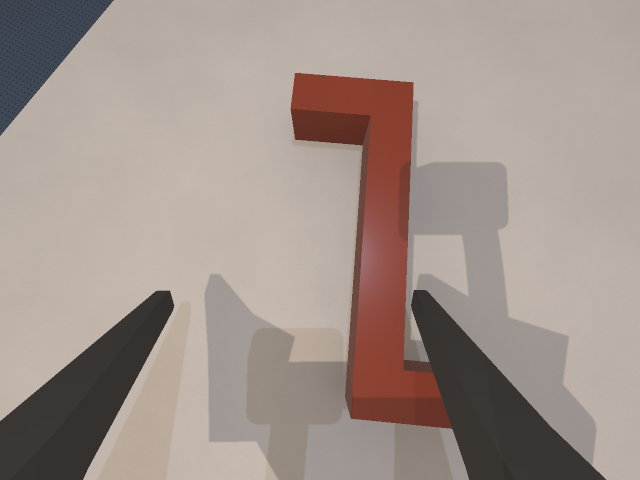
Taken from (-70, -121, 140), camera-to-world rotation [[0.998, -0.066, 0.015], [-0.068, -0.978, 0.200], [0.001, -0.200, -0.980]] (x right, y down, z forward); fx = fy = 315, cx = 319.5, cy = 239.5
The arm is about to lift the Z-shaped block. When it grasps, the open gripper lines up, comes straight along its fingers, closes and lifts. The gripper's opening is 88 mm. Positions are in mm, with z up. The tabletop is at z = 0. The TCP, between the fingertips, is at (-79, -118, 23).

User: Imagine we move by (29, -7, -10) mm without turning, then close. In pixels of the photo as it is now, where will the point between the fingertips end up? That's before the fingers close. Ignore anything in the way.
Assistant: (369, 311)

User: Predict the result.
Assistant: It's held firmly, and lifts cleanly.
